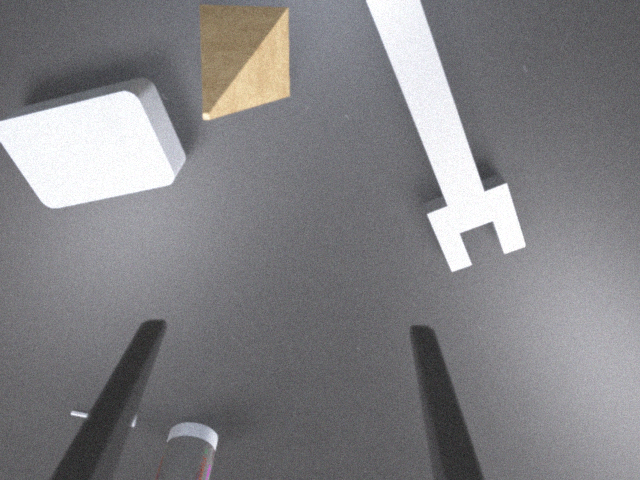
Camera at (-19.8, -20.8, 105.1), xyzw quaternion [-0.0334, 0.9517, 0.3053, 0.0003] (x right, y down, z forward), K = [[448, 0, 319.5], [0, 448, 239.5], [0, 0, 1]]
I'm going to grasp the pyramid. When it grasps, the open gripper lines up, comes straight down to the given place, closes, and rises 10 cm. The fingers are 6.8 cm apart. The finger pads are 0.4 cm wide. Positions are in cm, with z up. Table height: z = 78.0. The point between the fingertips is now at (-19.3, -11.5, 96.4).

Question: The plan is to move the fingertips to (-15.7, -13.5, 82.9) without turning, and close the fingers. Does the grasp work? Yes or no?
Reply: Yes

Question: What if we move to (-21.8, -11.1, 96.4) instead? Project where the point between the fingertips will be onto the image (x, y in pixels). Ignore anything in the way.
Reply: (375, 342)

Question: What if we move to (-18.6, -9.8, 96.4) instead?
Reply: (262, 364)
